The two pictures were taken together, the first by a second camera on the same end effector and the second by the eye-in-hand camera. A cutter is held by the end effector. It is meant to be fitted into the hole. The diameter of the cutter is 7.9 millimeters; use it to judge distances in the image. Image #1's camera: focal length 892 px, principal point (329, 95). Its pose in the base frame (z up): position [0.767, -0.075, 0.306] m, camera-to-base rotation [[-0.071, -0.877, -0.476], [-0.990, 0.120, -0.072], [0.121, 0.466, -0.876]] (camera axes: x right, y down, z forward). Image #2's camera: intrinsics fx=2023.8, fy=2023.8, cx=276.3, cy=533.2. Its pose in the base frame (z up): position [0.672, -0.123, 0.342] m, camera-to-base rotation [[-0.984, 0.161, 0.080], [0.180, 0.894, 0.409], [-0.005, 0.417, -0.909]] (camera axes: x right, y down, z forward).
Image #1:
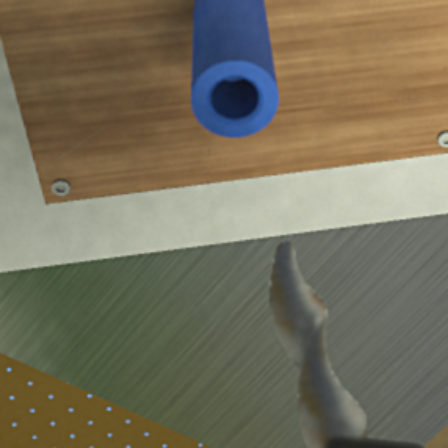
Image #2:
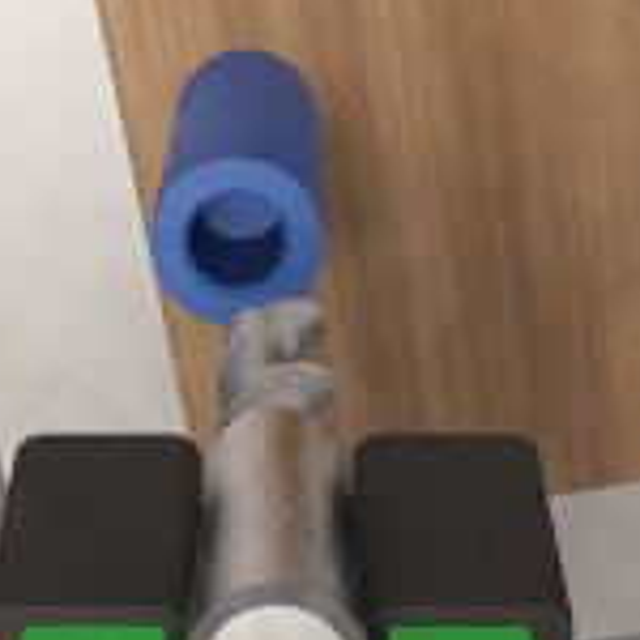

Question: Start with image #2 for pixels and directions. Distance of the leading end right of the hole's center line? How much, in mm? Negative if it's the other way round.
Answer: 4

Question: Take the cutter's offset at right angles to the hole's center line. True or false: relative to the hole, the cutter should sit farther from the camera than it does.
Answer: True

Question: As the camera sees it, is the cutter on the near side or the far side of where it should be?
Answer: the near side

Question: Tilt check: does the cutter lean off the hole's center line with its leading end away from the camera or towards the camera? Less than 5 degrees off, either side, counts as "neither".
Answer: Away

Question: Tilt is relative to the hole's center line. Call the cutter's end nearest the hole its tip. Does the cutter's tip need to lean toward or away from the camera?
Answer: It needs to lean toward the camera.
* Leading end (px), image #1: (283, 261)
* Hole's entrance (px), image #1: (235, 100)
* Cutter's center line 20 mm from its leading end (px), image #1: (313, 356)
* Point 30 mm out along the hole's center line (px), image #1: (240, 187)
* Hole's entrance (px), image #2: (235, 243)
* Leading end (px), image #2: (276, 327)
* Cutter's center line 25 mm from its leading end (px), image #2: (276, 410)
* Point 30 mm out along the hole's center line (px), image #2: (227, 348)
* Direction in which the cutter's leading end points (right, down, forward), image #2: [0.00, -0.31, 0.95]
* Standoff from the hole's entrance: 44 mm
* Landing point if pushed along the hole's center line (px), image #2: (279, 178)
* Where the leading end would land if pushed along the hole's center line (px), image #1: (266, 120)
